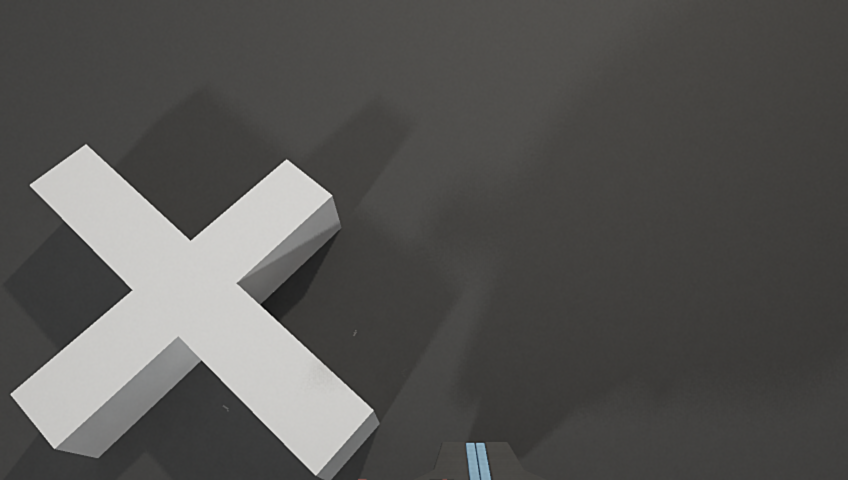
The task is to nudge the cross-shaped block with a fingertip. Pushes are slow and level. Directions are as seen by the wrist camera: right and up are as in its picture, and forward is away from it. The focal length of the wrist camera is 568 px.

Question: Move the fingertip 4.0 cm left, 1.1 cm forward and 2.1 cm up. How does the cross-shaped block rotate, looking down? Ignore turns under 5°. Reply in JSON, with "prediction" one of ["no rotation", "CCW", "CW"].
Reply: {"prediction": "no rotation"}

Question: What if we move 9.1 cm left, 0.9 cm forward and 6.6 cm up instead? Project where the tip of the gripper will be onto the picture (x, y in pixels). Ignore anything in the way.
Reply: [82, 171]

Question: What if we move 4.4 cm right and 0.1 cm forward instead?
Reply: [676, 467]
